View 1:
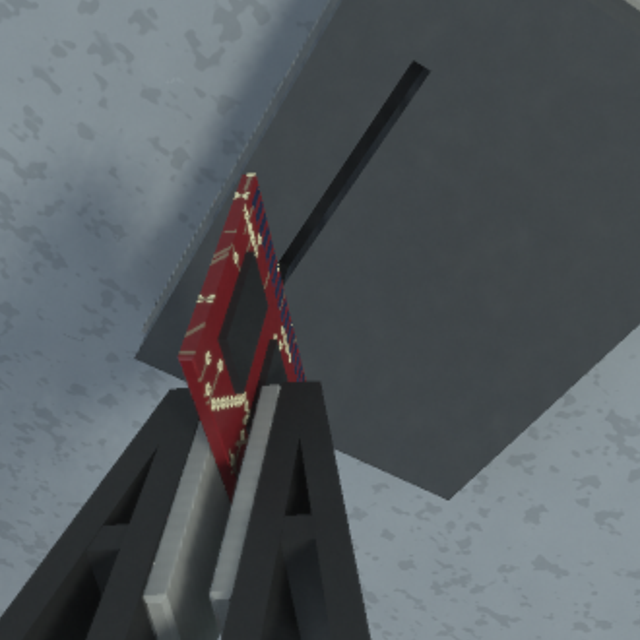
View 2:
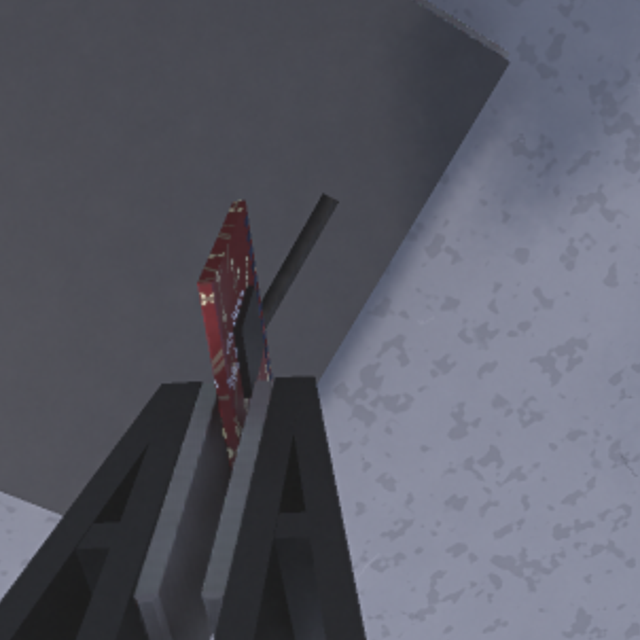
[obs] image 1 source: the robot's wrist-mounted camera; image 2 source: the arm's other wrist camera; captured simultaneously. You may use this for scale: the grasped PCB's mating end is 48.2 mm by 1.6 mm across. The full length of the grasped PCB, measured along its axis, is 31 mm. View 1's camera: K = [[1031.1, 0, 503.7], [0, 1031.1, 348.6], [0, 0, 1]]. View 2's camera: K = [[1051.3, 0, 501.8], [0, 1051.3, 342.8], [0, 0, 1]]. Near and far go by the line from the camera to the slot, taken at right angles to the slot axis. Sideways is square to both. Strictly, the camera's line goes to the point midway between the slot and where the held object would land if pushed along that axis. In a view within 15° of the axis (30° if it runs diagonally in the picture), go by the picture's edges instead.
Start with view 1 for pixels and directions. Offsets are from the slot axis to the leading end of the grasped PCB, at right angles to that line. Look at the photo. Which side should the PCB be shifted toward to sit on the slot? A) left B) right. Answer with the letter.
B
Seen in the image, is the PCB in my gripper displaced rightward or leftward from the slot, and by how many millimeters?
Leftward, 1 mm
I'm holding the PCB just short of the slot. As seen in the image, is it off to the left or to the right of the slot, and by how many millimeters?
To the left, 1 mm
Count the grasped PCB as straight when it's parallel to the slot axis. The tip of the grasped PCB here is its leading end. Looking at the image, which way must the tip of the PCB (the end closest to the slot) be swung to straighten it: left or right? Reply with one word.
right
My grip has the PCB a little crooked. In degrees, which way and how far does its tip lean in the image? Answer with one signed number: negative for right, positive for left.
3°
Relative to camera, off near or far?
Far
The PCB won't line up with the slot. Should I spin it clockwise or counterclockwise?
Spin it 35° clockwise.
